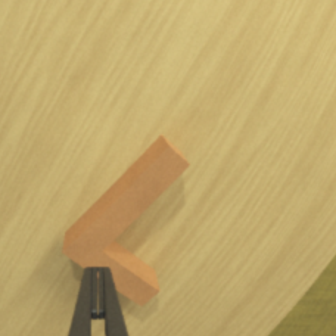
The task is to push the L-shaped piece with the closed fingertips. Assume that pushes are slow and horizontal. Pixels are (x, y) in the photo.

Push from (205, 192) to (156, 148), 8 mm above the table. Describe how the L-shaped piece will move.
It slides, and turns counterclockwise by about 20° (seen from above).
